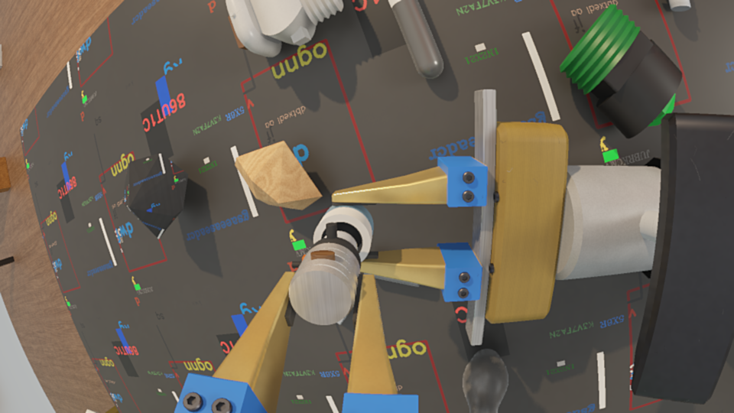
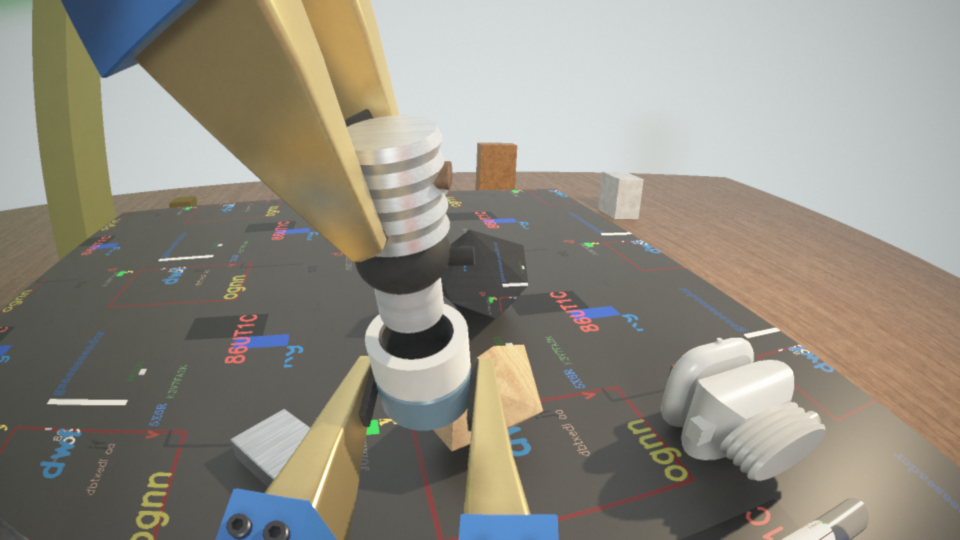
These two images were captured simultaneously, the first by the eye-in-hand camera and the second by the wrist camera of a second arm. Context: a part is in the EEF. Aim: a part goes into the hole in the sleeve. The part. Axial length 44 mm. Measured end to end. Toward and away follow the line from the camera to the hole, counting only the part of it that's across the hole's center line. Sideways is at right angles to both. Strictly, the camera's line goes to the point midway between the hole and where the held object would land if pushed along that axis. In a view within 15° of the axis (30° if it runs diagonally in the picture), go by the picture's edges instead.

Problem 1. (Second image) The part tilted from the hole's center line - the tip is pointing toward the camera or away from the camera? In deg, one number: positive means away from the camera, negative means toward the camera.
0
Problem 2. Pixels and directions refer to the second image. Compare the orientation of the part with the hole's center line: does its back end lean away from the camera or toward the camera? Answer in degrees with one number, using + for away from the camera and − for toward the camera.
0
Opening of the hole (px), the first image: (341, 241)
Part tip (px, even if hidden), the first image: (339, 247)
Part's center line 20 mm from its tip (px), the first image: (332, 267)
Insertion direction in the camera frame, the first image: [0.09, -0.26, 0.96]
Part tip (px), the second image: (412, 312)
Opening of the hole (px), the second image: (415, 332)
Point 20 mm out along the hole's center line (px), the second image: (404, 263)
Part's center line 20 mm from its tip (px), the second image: (400, 238)
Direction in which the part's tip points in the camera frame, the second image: [0.05, 0.82, 0.58]
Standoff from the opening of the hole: 6.5 mm
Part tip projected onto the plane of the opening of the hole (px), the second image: (415, 332)
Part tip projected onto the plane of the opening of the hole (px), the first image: (341, 242)
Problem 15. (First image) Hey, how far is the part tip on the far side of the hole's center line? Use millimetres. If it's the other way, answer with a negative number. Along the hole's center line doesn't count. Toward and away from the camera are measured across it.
0.1
